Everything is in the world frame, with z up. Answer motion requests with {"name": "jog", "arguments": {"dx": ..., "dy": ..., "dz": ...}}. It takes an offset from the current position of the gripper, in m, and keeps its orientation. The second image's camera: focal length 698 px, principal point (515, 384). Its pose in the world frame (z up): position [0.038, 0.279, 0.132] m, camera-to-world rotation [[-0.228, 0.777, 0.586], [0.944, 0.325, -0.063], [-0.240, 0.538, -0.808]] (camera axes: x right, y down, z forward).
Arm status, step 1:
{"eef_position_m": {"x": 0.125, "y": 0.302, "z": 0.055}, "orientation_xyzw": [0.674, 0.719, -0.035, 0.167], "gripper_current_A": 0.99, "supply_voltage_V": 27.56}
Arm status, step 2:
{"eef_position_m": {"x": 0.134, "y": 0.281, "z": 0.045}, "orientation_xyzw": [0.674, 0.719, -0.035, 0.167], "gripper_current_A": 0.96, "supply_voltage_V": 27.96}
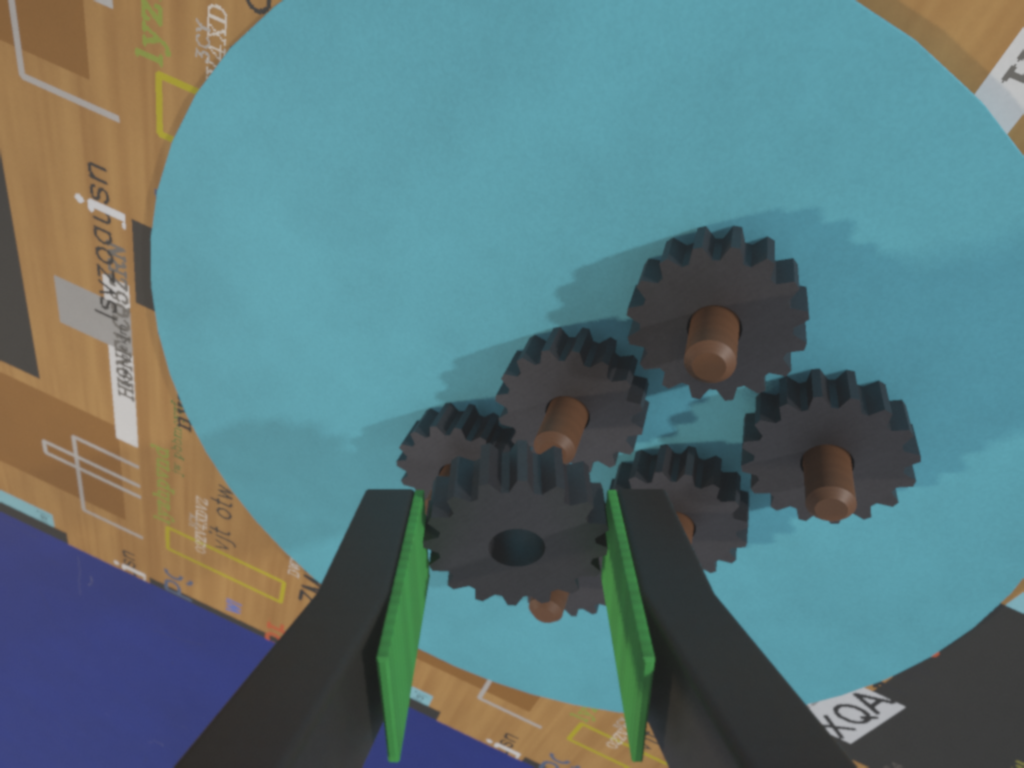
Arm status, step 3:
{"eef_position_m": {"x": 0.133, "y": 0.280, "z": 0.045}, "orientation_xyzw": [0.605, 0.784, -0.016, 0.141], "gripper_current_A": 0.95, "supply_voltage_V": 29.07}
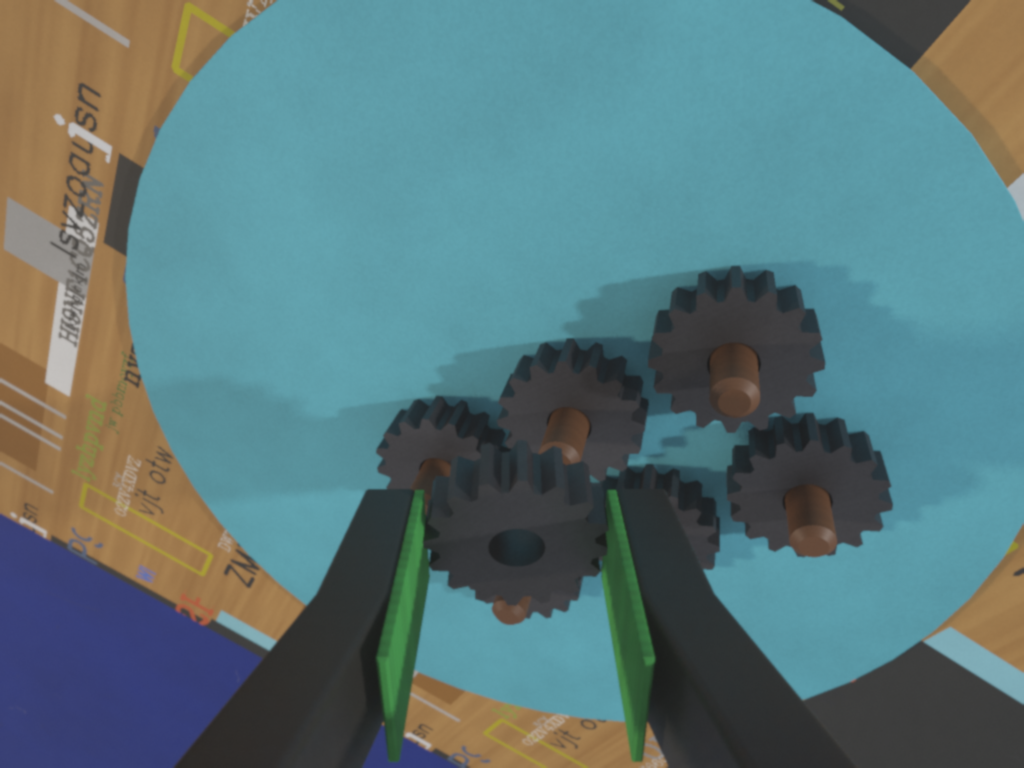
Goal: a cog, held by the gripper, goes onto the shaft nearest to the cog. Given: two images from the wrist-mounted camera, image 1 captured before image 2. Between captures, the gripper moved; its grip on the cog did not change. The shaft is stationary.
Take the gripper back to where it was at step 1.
{"name": "jog", "arguments": {"dx": -0.008, "dy": 0.022, "dz": 0.010}}

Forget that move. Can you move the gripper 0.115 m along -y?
{"name": "jog", "arguments": {"dx": 0.000, "dy": -0.115, "dz": 0.000}}

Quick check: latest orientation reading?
[0.605, 0.784, -0.016, 0.141]
